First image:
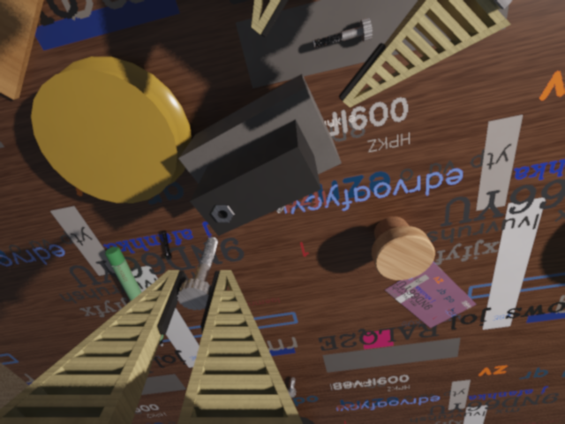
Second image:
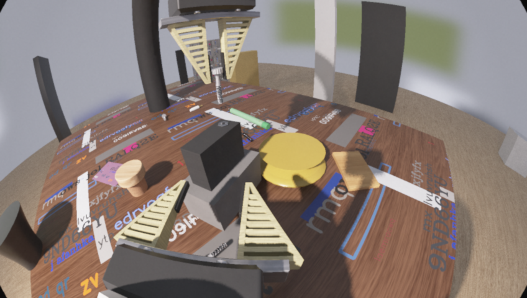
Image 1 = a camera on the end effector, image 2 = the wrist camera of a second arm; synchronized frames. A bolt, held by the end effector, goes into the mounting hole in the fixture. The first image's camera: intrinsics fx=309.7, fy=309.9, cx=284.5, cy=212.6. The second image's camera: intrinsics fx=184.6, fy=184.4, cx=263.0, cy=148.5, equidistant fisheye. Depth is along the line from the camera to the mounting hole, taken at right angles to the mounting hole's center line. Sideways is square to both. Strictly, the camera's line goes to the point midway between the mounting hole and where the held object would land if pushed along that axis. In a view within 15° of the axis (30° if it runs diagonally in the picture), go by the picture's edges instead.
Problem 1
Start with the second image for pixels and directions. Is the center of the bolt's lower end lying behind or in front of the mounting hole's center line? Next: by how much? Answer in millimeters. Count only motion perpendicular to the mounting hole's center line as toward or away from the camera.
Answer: Behind, 0.4 mm
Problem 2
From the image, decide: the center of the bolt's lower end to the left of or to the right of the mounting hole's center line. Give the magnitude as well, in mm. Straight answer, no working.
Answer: Right, 0.9 mm
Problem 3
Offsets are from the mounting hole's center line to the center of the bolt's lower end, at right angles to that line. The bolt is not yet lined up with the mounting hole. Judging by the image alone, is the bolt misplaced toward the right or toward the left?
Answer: Toward the right
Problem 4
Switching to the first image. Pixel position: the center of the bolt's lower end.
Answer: (212, 241)
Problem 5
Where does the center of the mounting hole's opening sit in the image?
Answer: (222, 214)
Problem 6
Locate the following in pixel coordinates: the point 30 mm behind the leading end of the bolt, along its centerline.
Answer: (196, 291)
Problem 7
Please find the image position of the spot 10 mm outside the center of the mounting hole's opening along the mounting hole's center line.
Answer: (219, 225)
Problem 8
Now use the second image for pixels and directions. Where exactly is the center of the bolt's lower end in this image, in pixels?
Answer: (220, 102)
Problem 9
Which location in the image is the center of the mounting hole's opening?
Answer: (223, 123)
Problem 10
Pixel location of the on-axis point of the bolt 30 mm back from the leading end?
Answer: (216, 72)
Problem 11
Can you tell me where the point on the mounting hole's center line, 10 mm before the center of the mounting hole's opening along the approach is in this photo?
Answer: (221, 114)
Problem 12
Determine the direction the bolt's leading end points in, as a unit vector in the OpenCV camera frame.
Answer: [0.05, 0.83, 0.56]
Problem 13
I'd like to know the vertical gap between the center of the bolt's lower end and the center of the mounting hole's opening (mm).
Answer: 21.9 mm
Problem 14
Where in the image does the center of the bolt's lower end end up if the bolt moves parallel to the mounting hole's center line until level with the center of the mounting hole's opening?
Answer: (224, 123)
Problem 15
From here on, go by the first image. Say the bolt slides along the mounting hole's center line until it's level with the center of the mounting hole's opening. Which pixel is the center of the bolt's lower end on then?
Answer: (220, 214)
